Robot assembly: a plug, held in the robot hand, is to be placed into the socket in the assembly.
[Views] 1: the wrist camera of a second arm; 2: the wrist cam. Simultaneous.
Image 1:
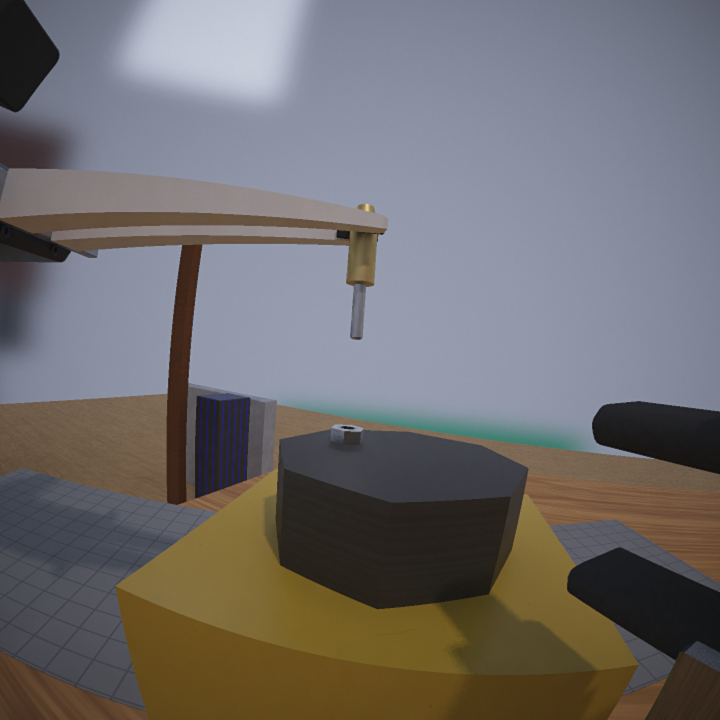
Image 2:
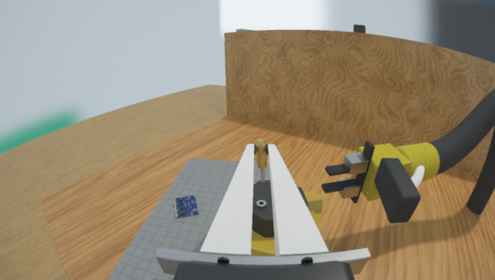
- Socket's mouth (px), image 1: (347, 427)
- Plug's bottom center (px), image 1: (356, 339)
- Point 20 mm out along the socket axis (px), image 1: (353, 366)
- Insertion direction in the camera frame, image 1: [-0.09, 0.99, 0.03]
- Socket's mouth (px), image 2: (261, 203)
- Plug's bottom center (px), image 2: (263, 181)
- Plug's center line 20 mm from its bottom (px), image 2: (262, 164)
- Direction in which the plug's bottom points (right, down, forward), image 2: [0.10, 0.91, 0.40]
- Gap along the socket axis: 28.5 mm
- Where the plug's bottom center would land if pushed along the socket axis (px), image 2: (262, 203)
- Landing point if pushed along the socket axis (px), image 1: (347, 428)
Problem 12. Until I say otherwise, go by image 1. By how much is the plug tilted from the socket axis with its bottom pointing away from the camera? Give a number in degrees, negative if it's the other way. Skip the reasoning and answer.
-4
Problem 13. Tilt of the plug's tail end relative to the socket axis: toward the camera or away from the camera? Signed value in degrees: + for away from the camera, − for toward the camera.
4
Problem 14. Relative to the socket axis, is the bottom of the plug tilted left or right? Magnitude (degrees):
1° right
